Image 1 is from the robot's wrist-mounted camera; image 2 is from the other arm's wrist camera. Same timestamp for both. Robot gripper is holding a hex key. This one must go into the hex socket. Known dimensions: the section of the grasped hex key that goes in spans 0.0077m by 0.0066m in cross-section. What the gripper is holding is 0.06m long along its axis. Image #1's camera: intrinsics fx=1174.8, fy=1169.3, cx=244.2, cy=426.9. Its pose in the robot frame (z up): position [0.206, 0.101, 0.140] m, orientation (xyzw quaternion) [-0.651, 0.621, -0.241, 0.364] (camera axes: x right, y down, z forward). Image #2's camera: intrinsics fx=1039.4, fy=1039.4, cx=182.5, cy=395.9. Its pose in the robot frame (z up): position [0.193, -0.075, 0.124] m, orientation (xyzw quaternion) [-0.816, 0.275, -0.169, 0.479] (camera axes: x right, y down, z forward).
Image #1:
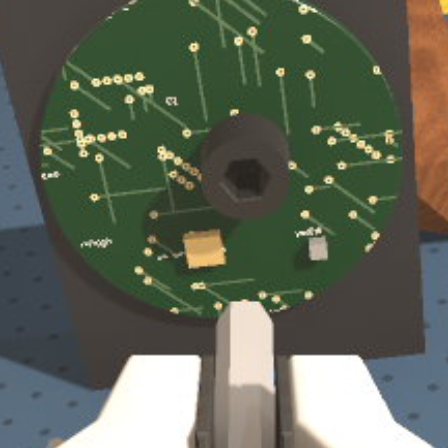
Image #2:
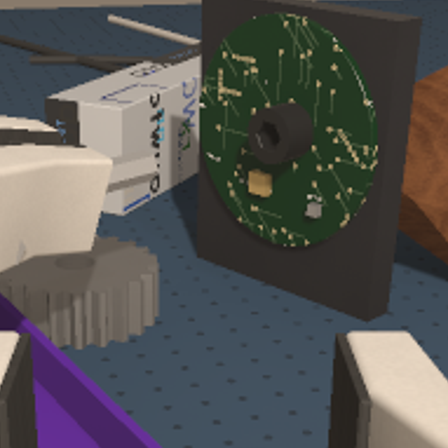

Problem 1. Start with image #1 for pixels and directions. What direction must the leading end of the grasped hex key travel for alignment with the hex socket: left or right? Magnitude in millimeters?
Right, 0.2 mm
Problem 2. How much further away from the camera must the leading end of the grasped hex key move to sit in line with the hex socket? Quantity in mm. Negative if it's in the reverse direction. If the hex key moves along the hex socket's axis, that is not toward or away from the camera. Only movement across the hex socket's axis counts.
0.7
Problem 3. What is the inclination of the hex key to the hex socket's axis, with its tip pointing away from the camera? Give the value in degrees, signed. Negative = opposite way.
0
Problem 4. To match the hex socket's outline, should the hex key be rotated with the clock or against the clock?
against
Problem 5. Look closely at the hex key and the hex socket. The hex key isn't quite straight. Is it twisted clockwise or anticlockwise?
clockwise
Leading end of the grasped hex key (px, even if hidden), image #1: (244, 319)
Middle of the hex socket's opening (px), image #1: (245, 180)
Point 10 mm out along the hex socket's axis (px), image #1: (245, 208)
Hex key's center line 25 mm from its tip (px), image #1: (244, 430)
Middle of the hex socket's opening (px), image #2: (268, 136)
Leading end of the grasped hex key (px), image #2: (149, 165)
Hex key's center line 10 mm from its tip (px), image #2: (118, 173)
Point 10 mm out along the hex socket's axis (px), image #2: (243, 143)
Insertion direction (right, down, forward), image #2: [0.72, -0.33, 0.62]
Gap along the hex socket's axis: 43.9 mm
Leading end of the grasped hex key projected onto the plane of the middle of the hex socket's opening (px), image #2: (268, 134)
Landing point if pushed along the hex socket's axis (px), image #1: (244, 176)
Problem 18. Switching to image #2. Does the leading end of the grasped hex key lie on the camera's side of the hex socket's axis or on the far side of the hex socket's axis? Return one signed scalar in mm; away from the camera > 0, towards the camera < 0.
-0.2
